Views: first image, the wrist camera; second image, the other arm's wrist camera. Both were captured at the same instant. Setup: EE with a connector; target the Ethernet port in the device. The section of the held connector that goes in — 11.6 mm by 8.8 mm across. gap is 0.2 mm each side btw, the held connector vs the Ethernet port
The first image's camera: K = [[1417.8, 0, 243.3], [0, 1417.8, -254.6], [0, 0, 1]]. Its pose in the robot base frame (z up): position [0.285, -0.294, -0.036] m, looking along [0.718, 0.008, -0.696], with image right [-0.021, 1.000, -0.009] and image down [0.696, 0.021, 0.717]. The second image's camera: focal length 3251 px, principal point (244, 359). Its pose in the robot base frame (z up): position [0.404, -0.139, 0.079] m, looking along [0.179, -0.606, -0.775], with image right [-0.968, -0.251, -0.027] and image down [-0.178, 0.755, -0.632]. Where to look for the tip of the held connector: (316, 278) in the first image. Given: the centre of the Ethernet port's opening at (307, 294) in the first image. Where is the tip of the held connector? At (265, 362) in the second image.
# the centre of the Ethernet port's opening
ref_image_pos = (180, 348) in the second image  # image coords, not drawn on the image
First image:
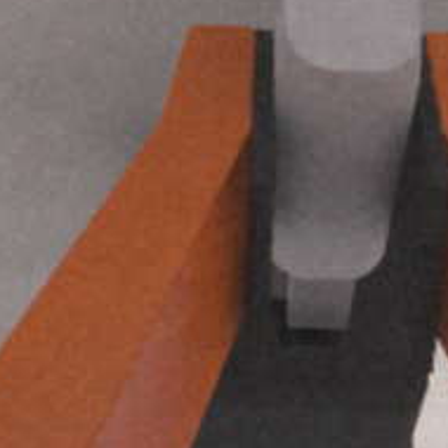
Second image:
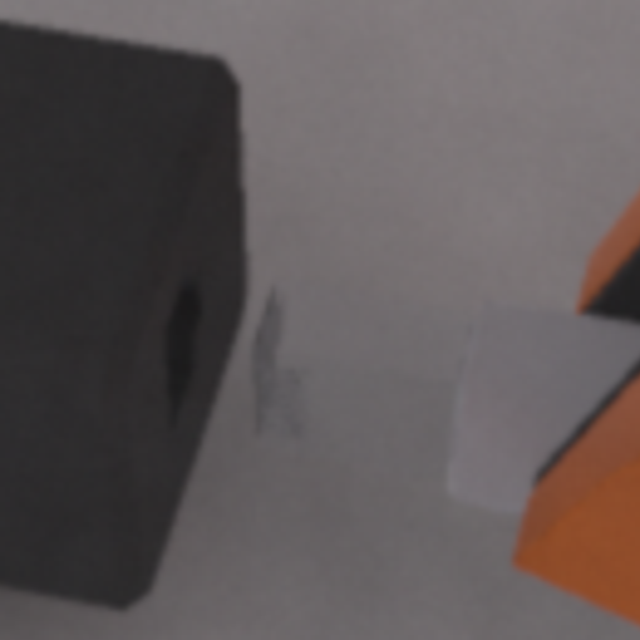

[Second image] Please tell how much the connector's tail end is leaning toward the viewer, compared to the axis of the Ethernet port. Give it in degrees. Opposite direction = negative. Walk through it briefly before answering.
If it were straight, the connector would be seen about 80° from end-on
It's seen about 80° from end-on
Its tail end leans 80 - 80 = 0°
Final answer: 0

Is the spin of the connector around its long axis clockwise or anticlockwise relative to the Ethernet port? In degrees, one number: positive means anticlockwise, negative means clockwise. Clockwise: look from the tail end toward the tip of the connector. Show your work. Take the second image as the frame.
Across its tip, its midline runs from (250, 407) to (280, 317)
Matched to the Ethernet port, that would run from (250, 408) to (280, 317)
So it's rolled about 1° clockwise
Final answer: -1

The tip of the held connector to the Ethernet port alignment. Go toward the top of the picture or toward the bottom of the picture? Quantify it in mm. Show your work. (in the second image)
Tip at (265, 362), Ethernet port at (180, 348)
Gap along the axis ≈ 6.7 mm
Pushed straight in, it lands at (177, 346)
Its miss has a component of 2.0 px toward the top of the picture
Scale that way ≈ 13.59 px/mm
Offset = 2.0 / 13.59 = 0.1 mm
Final answer: 0.1 mm down

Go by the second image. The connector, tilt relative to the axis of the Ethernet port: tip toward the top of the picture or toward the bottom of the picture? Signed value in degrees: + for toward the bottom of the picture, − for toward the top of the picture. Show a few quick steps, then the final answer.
Tip at (265, 362)
20 mm back along its center line: (534, 411)
If it were straight, that would be at (534, 411)
The difference has a component of 0.0 px toward the bottom of the picture
At about 13.9 px/mm, that's 0.0 / 13.9 = 0.0 mm
Its tail end leans asin(0.0 / 20) = 0° that way
Final answer: 0
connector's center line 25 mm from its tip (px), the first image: (330, 174)
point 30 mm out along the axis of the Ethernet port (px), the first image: (323, 172)
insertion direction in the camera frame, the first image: [-0.02, 0.70, 0.72]
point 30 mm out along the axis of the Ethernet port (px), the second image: (581, 422)
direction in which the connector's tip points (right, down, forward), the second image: [-0.97, -0.18, 0.18]
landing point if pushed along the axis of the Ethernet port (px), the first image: (313, 302)
